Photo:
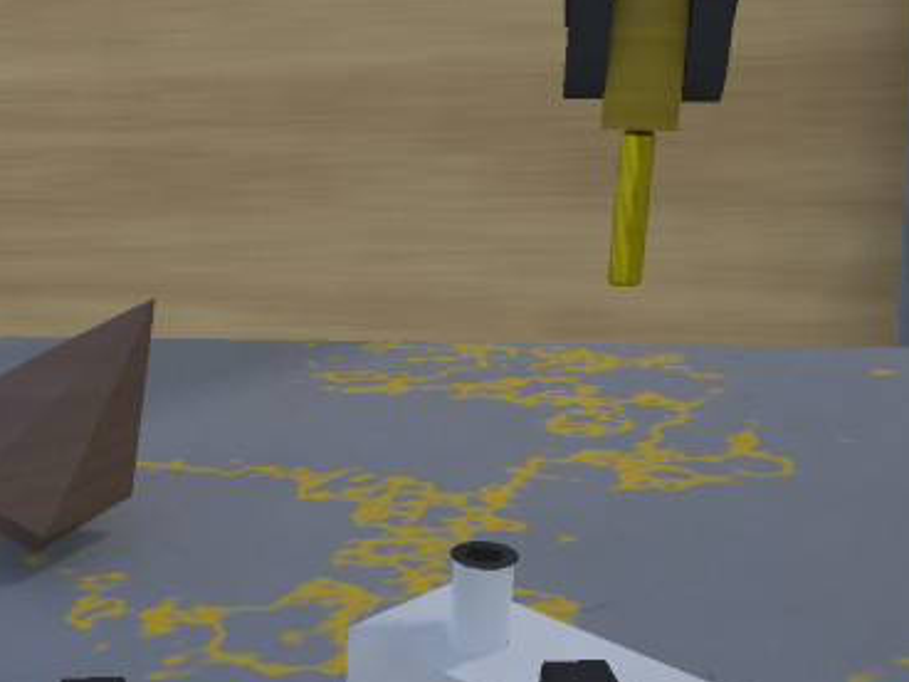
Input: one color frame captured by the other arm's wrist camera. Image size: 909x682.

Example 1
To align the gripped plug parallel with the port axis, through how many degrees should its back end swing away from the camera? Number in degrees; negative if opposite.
-8
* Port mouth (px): [484, 555]
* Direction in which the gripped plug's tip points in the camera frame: [-0.03, 0.96, 0.29]
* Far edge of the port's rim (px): [485, 547]
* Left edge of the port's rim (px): [465, 553]
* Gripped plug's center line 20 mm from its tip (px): [640, 112]
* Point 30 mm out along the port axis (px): [502, 304]
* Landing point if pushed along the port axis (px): [600, 502]
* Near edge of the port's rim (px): [483, 562]
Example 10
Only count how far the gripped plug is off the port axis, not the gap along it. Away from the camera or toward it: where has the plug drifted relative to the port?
Away from it
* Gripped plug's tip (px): [624, 285]
